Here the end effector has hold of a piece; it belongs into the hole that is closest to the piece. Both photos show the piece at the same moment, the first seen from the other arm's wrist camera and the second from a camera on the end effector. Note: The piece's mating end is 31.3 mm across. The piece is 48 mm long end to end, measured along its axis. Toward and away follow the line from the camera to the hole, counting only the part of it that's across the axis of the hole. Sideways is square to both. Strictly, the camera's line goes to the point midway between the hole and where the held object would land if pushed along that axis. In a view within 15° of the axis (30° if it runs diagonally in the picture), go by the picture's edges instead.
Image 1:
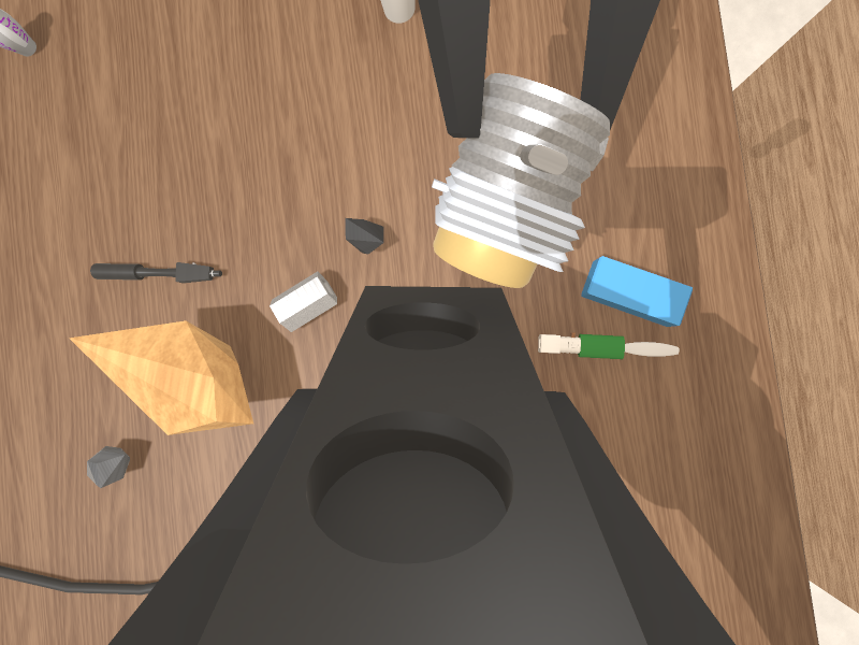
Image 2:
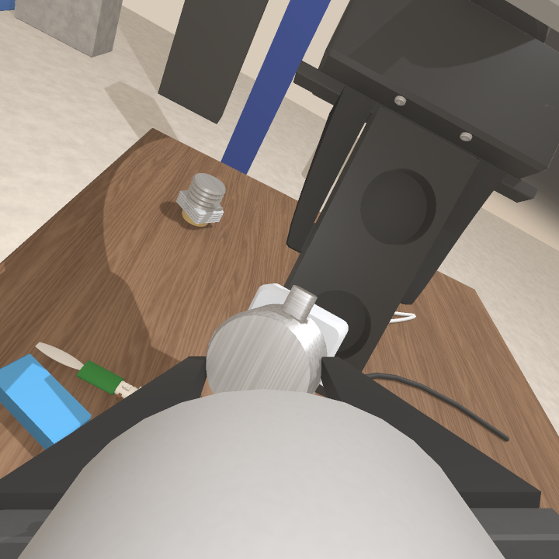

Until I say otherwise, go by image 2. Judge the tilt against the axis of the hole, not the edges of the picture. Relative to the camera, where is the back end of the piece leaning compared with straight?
Toward the camera

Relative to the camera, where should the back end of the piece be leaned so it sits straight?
Away from the camera

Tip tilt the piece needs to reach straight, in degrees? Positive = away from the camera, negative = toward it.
-14°

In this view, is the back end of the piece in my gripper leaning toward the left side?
Yes

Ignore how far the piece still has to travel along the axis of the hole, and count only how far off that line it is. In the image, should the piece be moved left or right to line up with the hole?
Right
